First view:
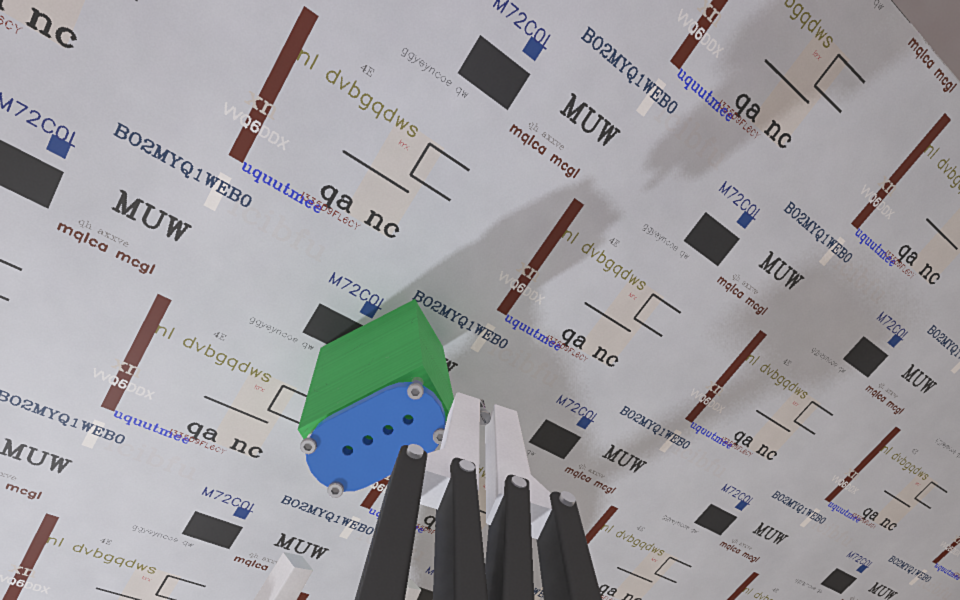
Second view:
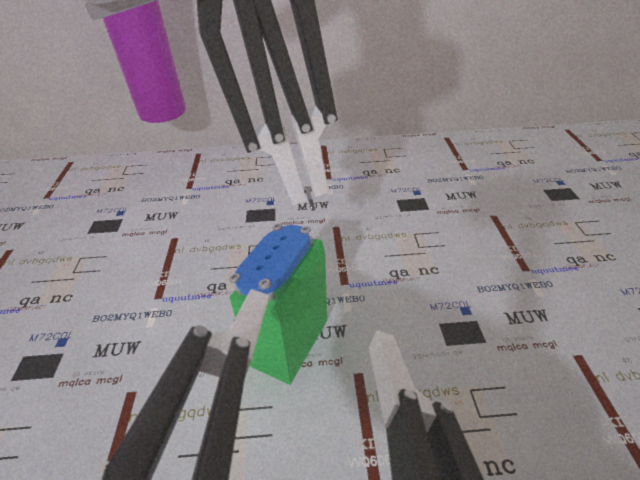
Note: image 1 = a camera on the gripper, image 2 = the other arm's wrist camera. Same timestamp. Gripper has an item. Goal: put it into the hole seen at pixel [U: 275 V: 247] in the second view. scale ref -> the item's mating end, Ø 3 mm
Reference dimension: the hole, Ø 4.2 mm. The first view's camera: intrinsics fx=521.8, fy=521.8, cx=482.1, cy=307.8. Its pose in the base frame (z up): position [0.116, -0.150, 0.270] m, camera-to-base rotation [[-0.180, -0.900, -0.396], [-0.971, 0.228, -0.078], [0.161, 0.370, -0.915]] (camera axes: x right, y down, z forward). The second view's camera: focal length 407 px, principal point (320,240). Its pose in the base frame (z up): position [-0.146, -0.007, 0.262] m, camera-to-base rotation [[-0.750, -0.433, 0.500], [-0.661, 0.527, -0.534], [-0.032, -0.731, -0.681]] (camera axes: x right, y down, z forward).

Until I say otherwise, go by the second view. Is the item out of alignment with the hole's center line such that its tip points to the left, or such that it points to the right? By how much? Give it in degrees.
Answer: 0°
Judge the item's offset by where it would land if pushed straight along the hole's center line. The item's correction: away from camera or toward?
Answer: Toward the camera.
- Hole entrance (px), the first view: (387,430)
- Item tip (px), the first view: (480,402)
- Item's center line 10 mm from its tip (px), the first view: (482,411)
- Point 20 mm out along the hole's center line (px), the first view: (381,452)
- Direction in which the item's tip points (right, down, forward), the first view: [-0.05, -0.17, 0.98]
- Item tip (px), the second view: (313,209)
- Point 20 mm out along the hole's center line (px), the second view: (265,220)
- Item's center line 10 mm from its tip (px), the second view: (309,197)
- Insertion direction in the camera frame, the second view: [0.24, 0.78, 0.58]
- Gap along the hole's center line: 1 mm
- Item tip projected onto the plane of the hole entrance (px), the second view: (314,211)
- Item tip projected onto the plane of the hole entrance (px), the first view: (480,401)
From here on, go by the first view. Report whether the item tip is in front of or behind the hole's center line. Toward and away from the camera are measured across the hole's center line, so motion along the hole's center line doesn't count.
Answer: In front
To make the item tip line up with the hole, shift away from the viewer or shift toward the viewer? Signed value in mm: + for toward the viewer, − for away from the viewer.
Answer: -15
